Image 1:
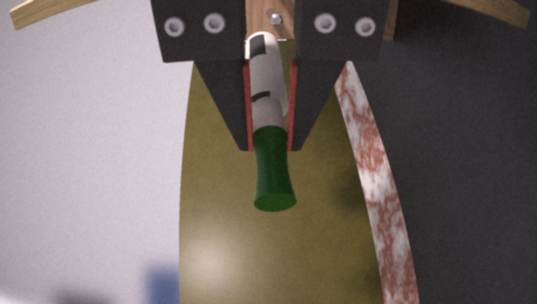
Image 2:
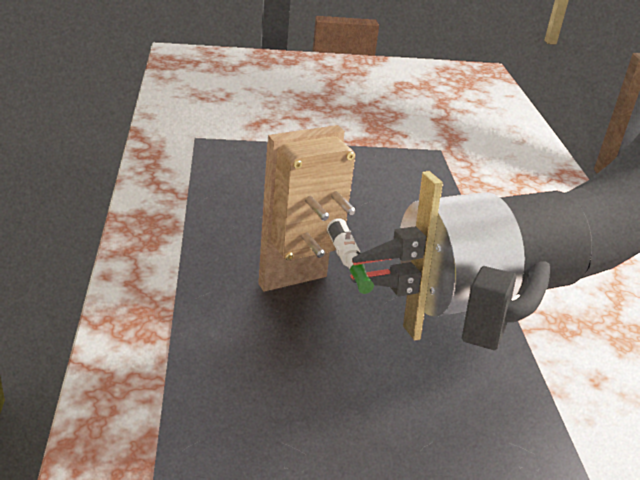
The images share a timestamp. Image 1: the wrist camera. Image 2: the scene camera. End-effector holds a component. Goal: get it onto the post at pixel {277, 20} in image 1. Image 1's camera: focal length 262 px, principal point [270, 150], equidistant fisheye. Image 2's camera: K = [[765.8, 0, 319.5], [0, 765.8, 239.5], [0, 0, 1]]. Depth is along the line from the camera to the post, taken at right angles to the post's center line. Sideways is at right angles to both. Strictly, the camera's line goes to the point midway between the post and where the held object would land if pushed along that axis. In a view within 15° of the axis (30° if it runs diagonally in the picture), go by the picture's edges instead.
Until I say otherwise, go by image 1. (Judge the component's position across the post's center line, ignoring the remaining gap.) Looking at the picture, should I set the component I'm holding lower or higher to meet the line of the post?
higher

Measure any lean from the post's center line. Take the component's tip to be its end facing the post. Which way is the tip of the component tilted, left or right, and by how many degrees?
Right, 2 degrees

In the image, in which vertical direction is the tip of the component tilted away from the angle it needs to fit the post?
Up

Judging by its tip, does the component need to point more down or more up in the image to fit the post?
down

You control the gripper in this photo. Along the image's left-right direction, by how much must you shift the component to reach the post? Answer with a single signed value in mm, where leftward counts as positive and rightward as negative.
-10.1 mm
